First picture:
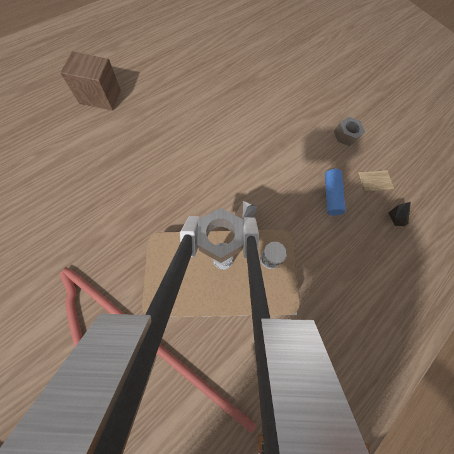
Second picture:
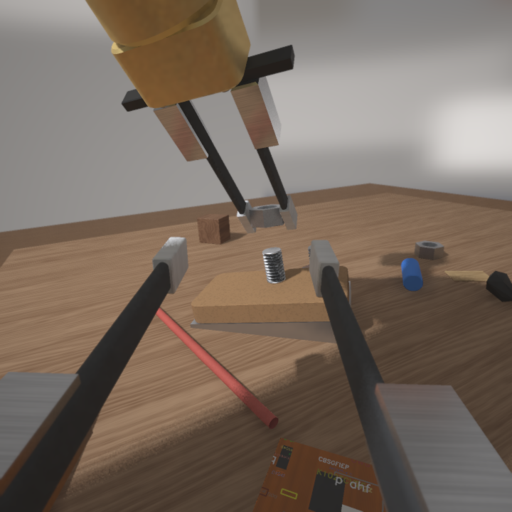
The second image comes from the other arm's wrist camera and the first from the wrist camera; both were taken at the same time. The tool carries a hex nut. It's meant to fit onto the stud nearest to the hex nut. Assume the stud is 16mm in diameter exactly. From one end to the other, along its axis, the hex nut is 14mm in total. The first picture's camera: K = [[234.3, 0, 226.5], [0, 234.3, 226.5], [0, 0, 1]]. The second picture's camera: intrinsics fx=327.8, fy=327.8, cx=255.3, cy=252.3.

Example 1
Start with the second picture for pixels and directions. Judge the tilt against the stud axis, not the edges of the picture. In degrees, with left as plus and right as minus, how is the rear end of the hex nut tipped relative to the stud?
-3°

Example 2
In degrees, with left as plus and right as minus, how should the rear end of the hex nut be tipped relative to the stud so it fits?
+3°

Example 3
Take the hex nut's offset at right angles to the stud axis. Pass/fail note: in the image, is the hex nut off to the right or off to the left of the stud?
Off to the right

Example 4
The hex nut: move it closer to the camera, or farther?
Closer

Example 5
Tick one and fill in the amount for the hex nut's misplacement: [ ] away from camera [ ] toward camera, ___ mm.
Away from camera, 4.5 mm

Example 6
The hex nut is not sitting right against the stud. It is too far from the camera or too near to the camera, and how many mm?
Too far from the camera, by 4.5 mm.
